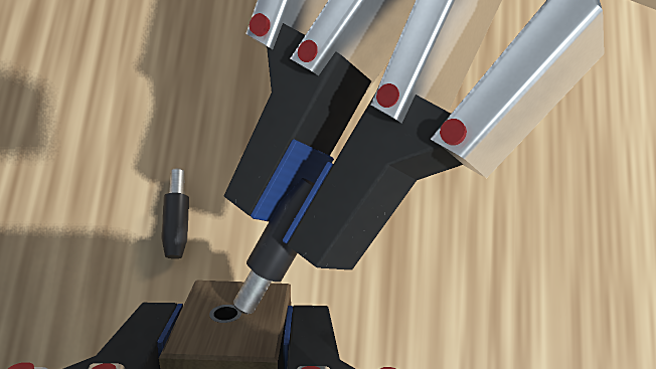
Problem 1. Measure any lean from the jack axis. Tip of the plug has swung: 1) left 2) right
1

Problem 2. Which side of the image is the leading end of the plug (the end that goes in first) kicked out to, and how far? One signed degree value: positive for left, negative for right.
30.7°

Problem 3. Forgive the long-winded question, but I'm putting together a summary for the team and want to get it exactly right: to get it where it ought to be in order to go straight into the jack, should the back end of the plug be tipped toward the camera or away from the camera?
Toward

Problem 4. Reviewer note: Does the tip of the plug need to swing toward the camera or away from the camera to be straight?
The tip needs to swing 7.9° away from the camera.

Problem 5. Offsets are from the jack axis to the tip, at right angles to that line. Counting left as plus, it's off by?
-4 mm

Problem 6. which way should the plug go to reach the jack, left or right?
left

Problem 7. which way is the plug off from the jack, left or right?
right

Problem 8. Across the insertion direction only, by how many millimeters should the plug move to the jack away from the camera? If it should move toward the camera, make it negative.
+2 mm

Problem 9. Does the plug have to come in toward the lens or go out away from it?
out
